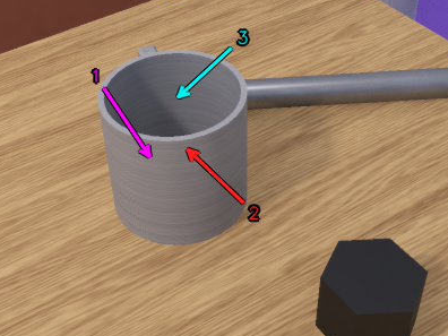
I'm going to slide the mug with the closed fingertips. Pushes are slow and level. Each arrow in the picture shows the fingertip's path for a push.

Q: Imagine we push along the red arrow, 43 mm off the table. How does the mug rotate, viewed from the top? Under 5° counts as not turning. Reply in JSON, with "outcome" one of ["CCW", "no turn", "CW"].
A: {"outcome": "no turn"}
